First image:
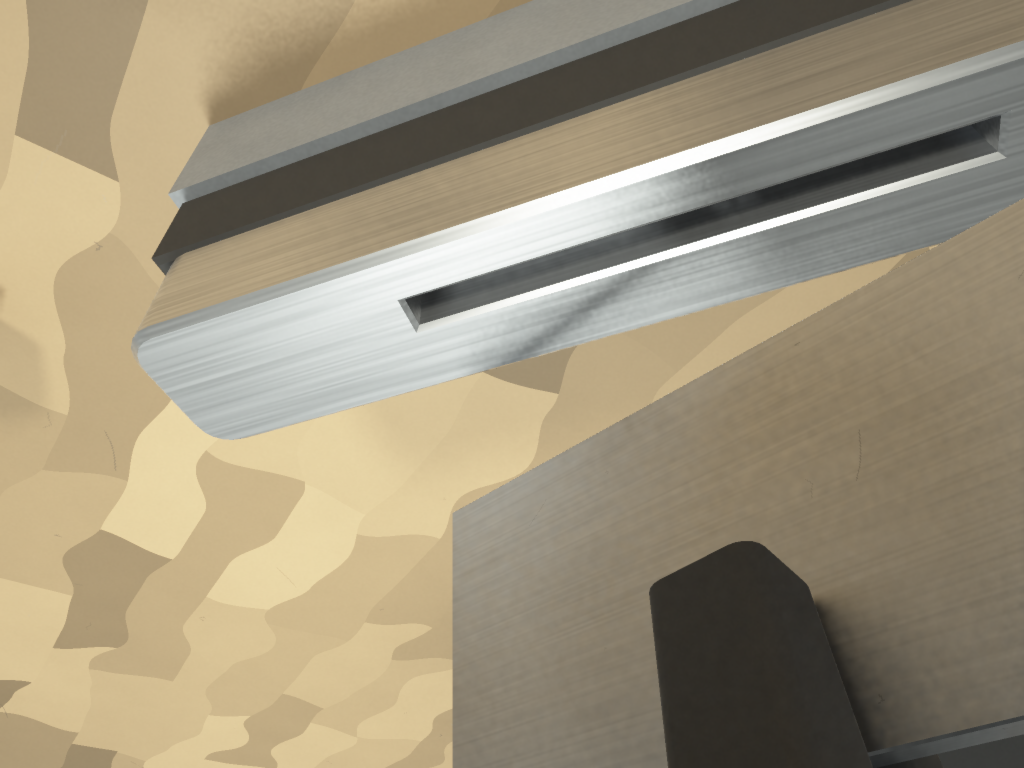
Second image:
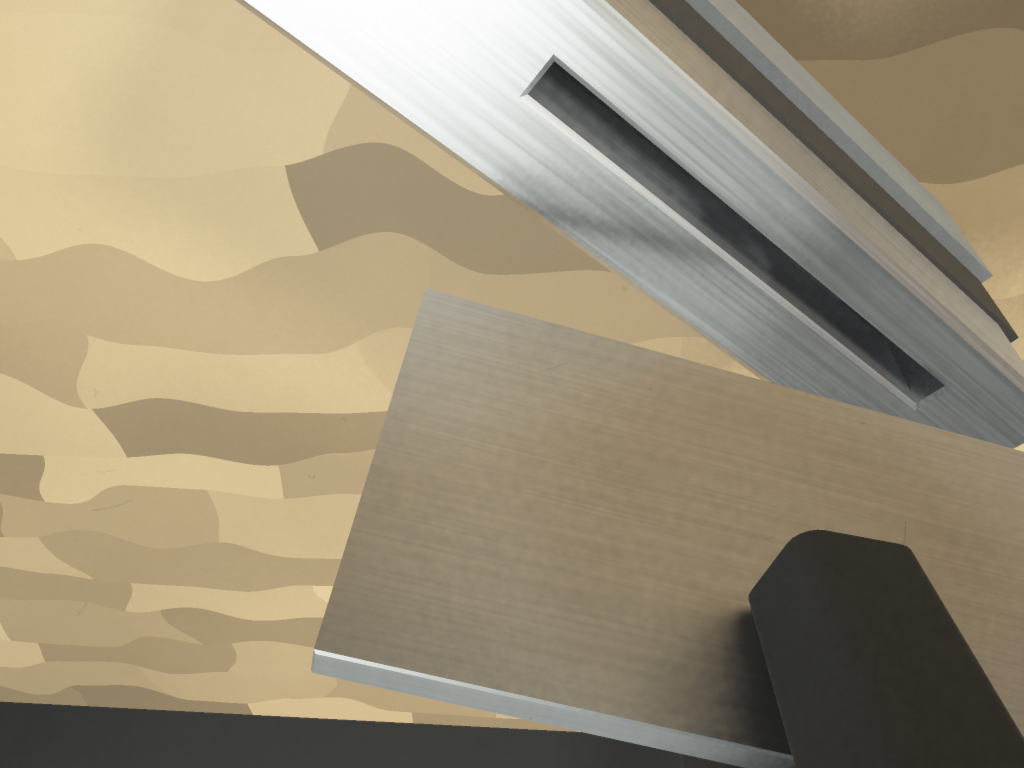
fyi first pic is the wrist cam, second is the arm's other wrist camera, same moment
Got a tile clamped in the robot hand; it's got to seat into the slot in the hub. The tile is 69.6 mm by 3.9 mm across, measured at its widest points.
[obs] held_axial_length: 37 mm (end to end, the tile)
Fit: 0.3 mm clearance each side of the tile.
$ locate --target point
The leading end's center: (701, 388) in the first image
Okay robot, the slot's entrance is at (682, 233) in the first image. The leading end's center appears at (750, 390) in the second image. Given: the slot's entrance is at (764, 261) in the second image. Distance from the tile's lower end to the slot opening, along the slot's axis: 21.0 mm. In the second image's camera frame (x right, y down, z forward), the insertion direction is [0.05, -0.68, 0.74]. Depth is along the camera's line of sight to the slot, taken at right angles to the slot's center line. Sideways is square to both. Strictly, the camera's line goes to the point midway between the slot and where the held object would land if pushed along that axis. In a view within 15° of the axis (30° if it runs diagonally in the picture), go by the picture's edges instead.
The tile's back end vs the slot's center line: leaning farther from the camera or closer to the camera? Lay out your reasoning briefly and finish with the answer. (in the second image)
If it were straight, the tile would be seen about 45° from end-on
It's seen about 48° from end-on
Its back end leans 48 - 45 = 3° farther from the camera, so its leading end points closer to the camera
Answer: farther
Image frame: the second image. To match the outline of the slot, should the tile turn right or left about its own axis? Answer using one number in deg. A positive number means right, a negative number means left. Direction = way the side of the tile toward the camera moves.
23
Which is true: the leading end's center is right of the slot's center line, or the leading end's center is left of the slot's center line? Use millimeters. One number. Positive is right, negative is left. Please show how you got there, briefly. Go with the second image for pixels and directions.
Leading end at (750, 390), slot at (764, 261)
Gap along the axis ≈ 21.0 mm
Pushed straight in, it lands at (720, 274)
Its miss has a component of 45.9 px left
Scale that way ≈ 8.59 px/mm
Offset = 45.9 / 8.59 = 5.3 mm
Answer: -5.3
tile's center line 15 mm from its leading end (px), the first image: (735, 514)
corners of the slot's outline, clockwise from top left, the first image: (404, 302), (1004, 117), (1000, 154), (419, 328)
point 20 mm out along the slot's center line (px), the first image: (718, 343)
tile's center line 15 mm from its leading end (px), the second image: (764, 512)
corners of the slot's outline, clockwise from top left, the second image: (554, 63), (946, 388), (917, 406), (527, 96)
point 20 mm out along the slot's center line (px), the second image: (801, 371)
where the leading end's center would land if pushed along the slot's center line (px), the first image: (667, 270)
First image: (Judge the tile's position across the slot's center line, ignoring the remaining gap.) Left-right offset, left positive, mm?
2.9 mm
